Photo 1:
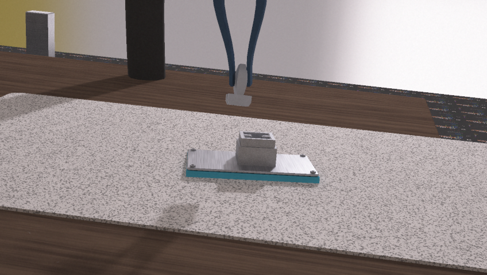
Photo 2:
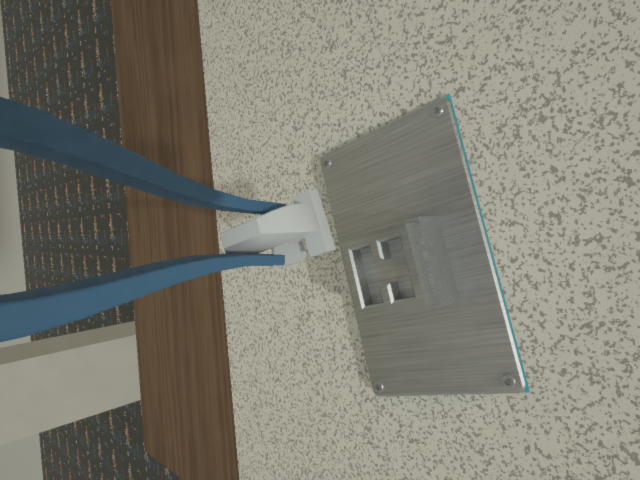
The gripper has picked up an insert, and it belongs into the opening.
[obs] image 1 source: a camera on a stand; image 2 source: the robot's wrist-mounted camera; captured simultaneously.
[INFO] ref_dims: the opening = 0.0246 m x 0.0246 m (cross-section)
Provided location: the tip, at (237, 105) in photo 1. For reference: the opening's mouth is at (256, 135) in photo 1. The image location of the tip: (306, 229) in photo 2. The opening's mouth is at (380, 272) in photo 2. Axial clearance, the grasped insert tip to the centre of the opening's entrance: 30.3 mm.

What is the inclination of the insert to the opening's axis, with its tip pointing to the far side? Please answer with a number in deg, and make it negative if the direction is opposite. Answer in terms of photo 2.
11

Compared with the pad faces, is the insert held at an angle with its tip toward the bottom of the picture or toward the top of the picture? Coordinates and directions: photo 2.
Up

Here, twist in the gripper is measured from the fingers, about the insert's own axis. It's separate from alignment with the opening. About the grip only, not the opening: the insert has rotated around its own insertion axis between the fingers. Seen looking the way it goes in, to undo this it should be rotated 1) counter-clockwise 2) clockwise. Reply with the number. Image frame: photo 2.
2

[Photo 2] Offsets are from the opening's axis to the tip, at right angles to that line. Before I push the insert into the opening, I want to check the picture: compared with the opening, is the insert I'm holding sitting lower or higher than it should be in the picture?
higher

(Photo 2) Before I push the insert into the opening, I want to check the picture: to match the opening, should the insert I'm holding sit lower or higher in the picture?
lower

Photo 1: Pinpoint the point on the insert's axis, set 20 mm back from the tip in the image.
(239, 84)

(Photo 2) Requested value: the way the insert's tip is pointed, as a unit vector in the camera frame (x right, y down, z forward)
[0.49, -0.06, 0.87]

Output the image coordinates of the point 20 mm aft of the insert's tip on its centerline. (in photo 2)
(276, 231)

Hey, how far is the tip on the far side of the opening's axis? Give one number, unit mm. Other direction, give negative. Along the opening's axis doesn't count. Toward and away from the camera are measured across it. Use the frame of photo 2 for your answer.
10.5

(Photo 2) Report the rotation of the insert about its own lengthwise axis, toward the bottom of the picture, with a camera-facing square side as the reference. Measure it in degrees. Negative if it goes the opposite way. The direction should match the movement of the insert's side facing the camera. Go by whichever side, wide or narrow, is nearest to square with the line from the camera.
-15

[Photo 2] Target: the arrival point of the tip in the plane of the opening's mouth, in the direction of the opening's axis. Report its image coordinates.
(353, 226)

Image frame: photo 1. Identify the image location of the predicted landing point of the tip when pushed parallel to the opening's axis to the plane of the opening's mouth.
(235, 135)

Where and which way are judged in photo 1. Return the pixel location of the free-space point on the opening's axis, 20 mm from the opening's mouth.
(258, 115)

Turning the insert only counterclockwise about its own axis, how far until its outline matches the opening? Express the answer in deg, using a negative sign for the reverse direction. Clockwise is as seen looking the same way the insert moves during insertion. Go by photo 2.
-3

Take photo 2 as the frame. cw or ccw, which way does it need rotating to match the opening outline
cw

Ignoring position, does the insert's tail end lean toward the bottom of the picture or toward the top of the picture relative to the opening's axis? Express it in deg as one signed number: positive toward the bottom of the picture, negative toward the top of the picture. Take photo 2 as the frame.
1

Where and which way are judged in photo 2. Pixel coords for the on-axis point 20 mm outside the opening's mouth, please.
(351, 278)

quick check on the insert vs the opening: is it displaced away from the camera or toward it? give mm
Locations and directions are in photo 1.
toward the camera, 9.5 mm

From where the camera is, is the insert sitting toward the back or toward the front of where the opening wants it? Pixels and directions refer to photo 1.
front
